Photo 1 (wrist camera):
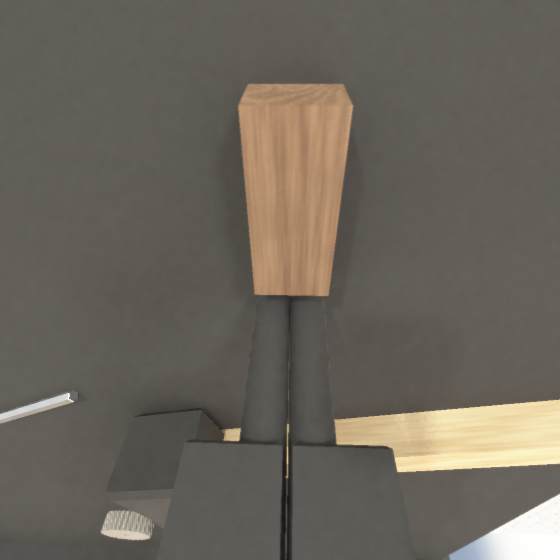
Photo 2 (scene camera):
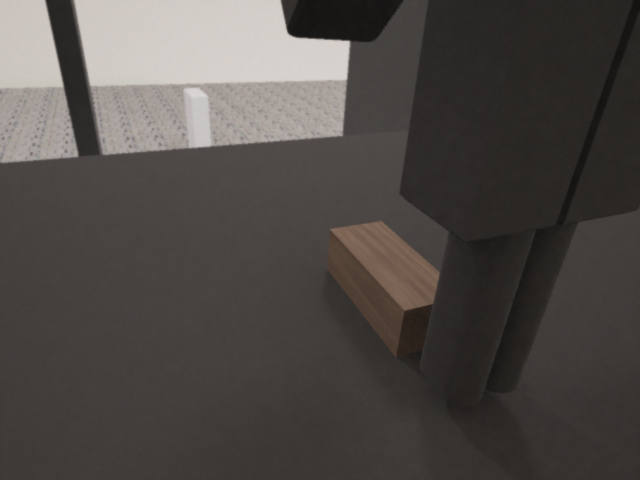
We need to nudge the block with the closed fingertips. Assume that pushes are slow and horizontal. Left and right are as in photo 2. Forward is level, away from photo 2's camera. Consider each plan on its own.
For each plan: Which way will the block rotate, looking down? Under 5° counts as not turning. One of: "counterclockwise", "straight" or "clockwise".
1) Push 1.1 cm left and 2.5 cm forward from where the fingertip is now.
straight
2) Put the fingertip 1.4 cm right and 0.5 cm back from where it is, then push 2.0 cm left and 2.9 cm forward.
straight
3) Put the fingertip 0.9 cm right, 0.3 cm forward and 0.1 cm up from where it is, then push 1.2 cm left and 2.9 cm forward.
counterclockwise
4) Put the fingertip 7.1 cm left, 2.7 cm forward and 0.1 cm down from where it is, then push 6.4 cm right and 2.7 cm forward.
clockwise
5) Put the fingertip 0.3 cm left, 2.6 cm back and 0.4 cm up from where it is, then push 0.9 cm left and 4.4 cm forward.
straight
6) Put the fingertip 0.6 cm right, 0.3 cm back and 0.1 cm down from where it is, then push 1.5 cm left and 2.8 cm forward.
straight
